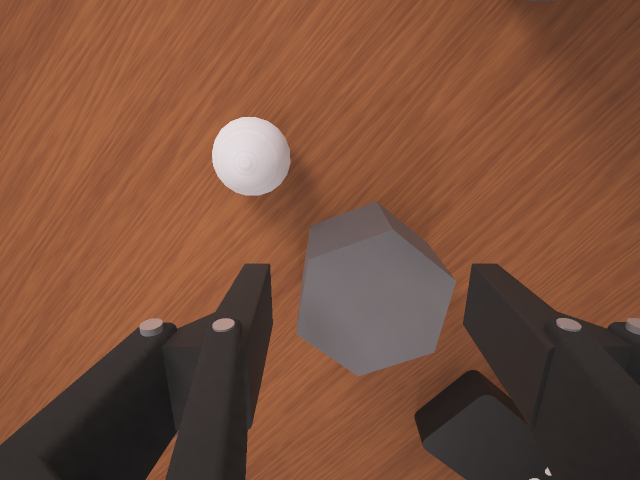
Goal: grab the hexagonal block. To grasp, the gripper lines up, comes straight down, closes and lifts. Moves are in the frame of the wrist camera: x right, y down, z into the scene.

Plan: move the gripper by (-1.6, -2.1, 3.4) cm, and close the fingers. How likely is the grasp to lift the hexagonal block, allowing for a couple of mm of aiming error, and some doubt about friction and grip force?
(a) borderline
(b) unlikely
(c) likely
b
